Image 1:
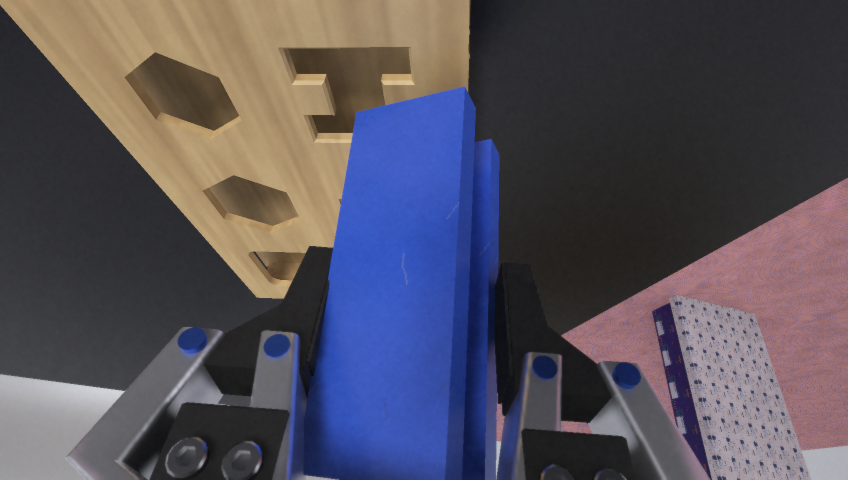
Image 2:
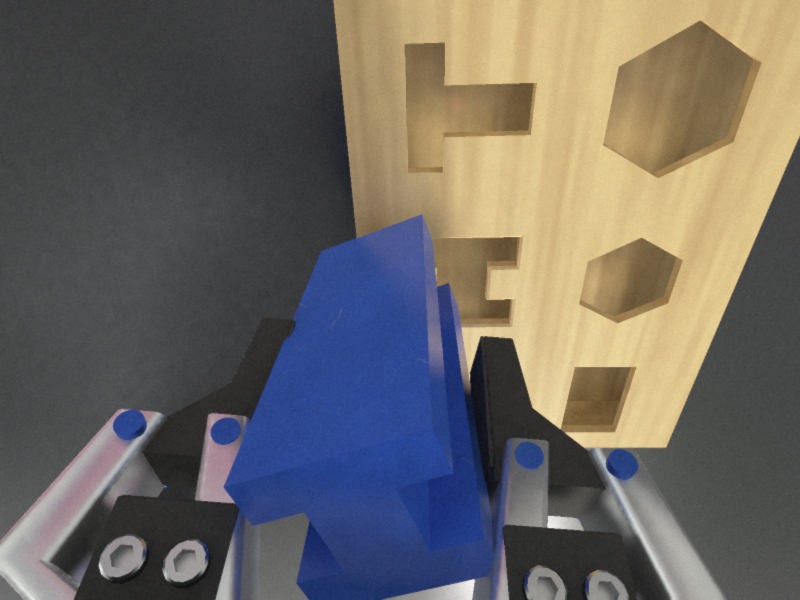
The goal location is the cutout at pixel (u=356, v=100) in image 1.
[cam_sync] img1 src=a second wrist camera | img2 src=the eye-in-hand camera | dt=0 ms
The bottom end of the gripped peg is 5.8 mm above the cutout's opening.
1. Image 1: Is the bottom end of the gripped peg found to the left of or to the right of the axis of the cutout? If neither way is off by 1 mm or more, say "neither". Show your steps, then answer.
Tip at (431, 134), cutout at (356, 100)
Gap along the axis ≈ 5.8 mm
Pushed straight in, it lands at (433, 119)
Its miss has a component of 78.5 px to the right
Scale that way ≈ 3.8 px/mm
Offset = 78.5 / 3.8 = 20.7 mm
Final answer: Right

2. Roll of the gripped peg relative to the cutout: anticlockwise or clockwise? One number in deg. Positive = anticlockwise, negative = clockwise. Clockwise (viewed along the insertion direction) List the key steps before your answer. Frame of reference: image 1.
Across its tip, its midline runs from (383, 144) to (483, 124)
Matched to the cutout, that would run from (378, 133) to (486, 135)
So it's rolled about 20° anticlockwise
Final answer: 20

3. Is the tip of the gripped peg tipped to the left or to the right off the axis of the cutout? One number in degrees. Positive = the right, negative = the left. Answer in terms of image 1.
-1

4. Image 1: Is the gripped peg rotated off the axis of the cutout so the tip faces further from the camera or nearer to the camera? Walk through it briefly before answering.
If it were straight, the gripped peg would be seen about 45° from end-on
It's seen about 54° from end-on
Its tail end leans 54 - 45 = 9° further from the camera, so its tip points nearer to the camera
Final answer: Nearer

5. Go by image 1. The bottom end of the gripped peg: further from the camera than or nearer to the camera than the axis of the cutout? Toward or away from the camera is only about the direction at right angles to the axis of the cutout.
Further

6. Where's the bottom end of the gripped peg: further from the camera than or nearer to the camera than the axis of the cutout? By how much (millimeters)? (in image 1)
Further, 1.4 mm

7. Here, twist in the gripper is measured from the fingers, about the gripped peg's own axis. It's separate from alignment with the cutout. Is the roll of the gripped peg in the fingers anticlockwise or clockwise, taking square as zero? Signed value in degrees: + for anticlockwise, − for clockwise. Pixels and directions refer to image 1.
26
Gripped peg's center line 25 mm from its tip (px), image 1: (424, 220)
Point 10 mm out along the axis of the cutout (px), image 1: (350, 127)
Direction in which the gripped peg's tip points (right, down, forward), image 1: [0.07, -0.91, 0.41]
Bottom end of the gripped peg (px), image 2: (391, 279)
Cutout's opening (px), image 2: (462, 285)
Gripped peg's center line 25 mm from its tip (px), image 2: (387, 326)
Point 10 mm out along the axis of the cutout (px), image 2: (464, 306)
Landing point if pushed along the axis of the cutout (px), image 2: (392, 267)

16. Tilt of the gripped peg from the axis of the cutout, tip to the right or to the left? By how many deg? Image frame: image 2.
Left, 1 degree
